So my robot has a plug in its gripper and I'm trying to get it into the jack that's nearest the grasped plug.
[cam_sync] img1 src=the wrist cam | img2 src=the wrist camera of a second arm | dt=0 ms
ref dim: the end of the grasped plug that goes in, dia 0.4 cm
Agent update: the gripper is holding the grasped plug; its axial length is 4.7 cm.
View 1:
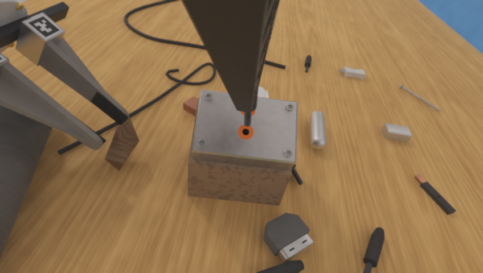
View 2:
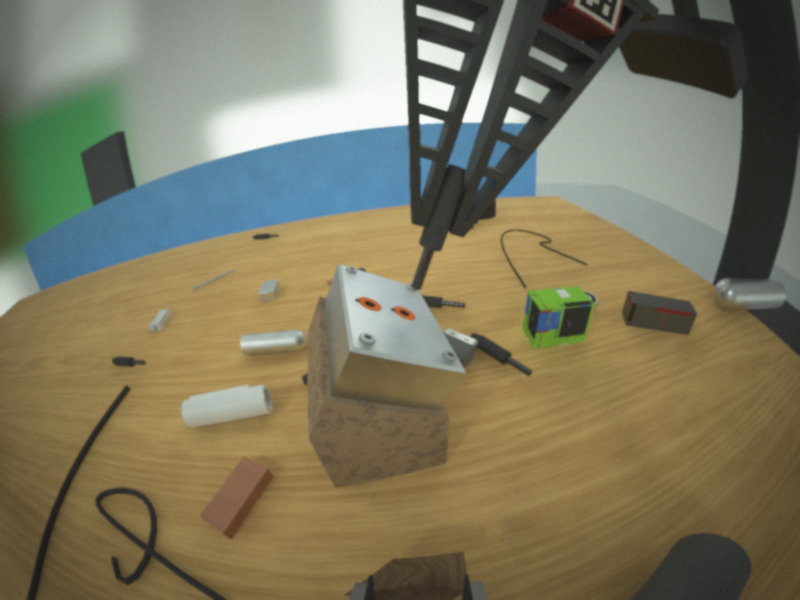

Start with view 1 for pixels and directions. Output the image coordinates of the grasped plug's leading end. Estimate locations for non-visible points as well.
(247,124)
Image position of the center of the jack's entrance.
(245,131)
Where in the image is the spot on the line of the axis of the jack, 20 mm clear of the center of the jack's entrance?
(250,119)
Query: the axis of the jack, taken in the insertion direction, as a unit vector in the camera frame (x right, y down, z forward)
[-0.11, 0.32, 0.94]
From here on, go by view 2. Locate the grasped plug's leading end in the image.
(415,288)
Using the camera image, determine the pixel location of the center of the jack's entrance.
(404,313)
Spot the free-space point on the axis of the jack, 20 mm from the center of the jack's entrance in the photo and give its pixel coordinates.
(426,268)
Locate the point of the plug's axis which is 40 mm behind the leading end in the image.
(450,186)
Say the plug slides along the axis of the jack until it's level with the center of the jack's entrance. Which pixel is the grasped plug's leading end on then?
(403,313)
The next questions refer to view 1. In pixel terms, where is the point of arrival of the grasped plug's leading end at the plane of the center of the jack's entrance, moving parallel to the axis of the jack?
(245,130)
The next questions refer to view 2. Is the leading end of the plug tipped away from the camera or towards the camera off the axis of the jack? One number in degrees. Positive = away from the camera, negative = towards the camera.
10
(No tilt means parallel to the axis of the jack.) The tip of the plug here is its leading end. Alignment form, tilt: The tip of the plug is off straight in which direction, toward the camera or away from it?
The tip is off straight by 10° away from the camera.
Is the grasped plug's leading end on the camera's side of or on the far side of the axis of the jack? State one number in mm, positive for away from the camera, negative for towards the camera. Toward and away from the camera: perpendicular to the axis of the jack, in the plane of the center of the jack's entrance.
-0.7
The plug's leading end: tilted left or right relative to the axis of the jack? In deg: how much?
right, 6°
